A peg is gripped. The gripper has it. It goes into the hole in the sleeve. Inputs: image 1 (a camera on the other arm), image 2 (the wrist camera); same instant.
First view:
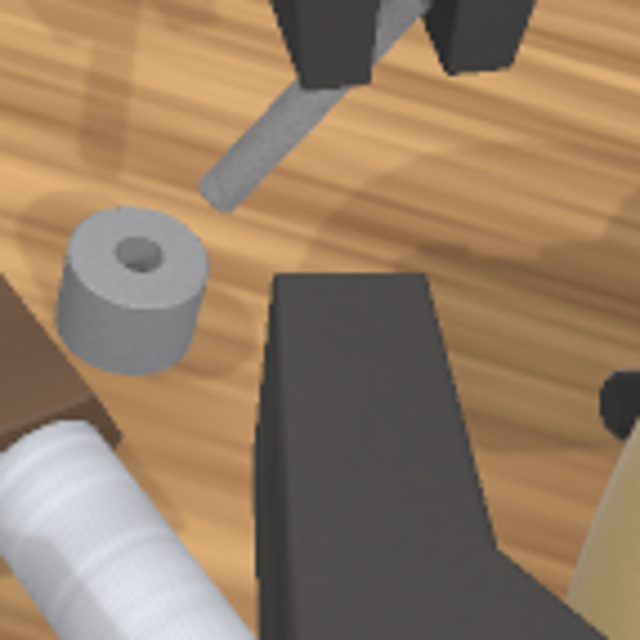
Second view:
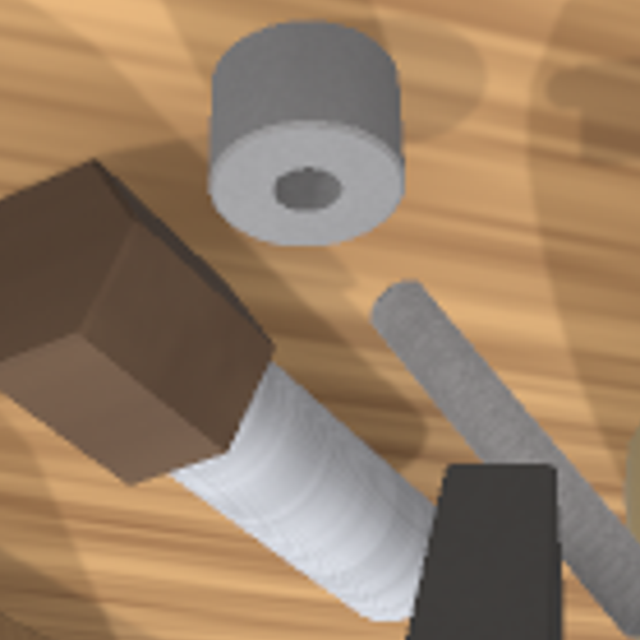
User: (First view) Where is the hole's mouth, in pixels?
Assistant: (139, 254)
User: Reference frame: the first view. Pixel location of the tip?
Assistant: (214, 197)
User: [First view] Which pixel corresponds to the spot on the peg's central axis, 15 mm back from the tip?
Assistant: (307, 100)
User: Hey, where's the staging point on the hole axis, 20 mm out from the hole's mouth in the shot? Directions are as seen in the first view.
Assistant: (171, 113)
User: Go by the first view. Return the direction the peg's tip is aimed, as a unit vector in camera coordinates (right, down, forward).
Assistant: [-0.61, 0.68, 0.42]
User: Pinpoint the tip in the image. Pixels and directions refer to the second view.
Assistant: (394, 301)
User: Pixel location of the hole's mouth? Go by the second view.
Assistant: (307, 190)
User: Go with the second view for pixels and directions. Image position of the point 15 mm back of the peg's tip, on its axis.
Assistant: (510, 443)
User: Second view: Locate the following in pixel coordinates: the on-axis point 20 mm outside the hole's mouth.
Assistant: (315, 416)
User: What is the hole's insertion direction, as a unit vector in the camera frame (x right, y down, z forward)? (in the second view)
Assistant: [-0.13, -0.81, 0.57]
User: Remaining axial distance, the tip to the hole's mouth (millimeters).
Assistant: 9.8 mm
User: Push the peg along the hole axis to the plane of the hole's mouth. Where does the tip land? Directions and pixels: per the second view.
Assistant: (387, 196)
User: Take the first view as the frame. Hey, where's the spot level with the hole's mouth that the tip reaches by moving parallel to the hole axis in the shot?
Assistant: (197, 264)
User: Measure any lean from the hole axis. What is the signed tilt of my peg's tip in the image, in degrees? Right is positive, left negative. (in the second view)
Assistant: -29°
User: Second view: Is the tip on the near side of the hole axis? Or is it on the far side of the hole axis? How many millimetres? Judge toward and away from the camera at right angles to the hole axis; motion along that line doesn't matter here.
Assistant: far side, 1.2 mm
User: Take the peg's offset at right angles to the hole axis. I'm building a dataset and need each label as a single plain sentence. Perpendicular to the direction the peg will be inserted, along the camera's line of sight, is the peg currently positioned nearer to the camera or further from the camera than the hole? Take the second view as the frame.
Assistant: It is positioned further from the camera.
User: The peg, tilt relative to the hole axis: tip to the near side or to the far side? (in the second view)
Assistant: far side
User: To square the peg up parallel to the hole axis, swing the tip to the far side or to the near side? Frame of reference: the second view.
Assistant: near side
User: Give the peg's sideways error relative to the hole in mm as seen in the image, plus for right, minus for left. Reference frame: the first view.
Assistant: +6.2 mm
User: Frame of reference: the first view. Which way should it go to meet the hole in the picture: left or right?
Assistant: Left
